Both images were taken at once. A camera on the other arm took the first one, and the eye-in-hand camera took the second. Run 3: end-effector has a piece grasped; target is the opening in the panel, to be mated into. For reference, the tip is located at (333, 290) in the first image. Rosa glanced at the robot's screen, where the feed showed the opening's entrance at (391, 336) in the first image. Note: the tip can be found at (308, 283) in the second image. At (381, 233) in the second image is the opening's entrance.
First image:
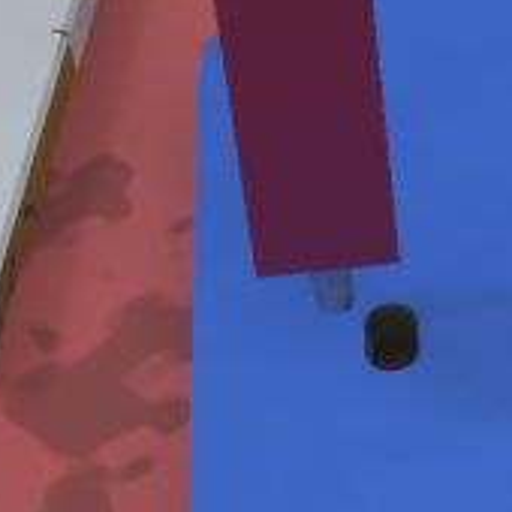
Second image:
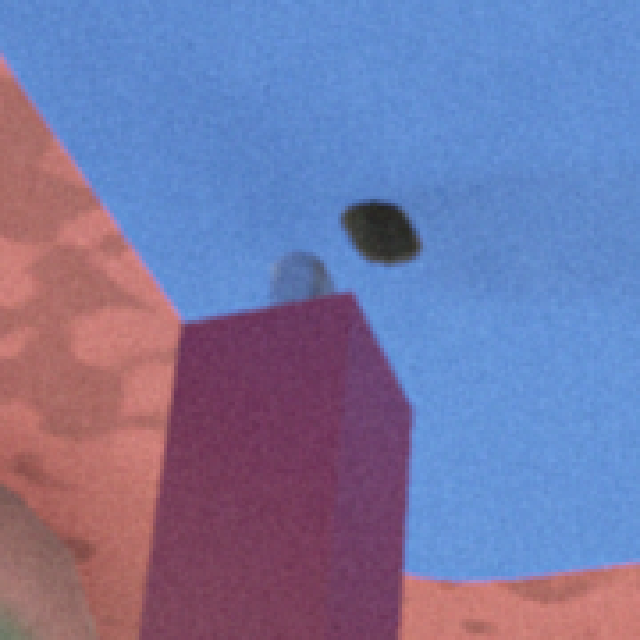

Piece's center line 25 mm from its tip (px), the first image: (300, 29)
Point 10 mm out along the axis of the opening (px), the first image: (381, 253)
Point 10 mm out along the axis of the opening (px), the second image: (379, 369)
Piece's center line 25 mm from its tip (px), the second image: (275, 618)
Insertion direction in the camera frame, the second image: [0.00, -0.90, 0.44]
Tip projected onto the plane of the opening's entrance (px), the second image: (310, 227)
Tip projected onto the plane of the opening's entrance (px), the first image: (338, 324)

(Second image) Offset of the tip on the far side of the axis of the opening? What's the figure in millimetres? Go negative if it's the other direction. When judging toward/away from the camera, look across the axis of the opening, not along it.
-0.3

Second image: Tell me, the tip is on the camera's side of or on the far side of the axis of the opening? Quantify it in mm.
Camera's side, 0.3 mm

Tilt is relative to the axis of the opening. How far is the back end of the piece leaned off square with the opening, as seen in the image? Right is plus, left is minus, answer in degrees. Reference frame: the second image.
-3°

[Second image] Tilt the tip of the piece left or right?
Left

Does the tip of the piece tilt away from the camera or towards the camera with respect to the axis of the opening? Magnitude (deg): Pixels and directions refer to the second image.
Away, 8°

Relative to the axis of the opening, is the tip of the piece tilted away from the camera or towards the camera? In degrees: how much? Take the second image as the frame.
Away, 8°

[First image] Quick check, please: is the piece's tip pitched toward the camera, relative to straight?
Yes

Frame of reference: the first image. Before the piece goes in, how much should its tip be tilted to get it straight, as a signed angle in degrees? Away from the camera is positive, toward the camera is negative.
+8°

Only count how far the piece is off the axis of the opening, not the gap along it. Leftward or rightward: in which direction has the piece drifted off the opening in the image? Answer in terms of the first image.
Leftward

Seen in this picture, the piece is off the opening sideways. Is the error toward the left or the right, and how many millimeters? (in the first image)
Toward the left, 4.0 mm
